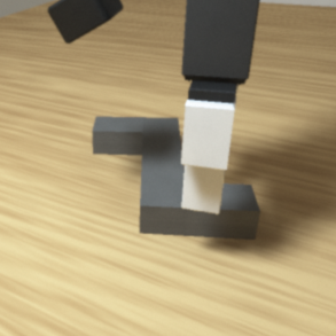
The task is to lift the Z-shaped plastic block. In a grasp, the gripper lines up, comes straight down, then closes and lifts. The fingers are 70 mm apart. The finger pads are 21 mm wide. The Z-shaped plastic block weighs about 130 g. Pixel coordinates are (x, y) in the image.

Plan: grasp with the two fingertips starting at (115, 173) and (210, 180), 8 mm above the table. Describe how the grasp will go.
It's held firmly, and lifts cleanly.
